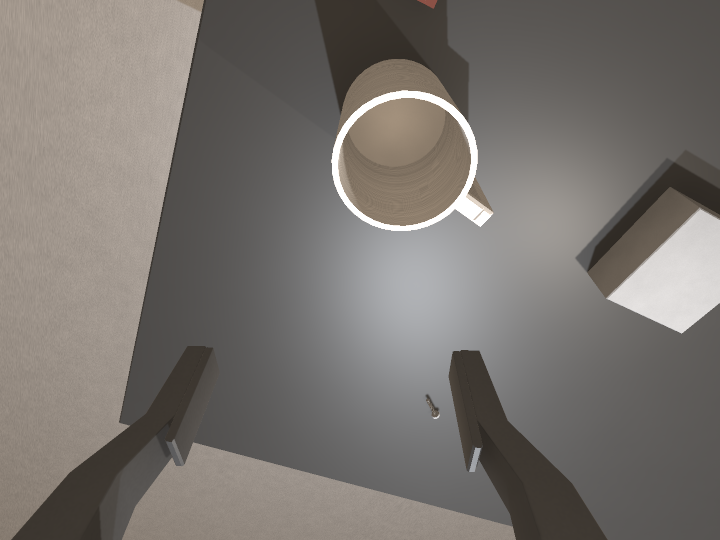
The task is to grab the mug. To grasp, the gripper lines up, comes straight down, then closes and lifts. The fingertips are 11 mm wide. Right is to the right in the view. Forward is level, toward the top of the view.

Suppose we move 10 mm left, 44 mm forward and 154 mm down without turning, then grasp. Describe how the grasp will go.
A finger hits the mug on the way in.

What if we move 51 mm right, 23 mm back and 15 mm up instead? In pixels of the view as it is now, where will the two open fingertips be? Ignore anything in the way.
(388, 454) and (623, 459)

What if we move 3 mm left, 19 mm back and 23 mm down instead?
(238, 350) and (427, 353)

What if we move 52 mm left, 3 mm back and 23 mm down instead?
(88, 315) and (286, 317)

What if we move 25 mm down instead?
(238, 306) and (439, 309)

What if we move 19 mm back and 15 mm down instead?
(240, 365) and (437, 368)

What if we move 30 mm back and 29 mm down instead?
(253, 360) and (429, 363)
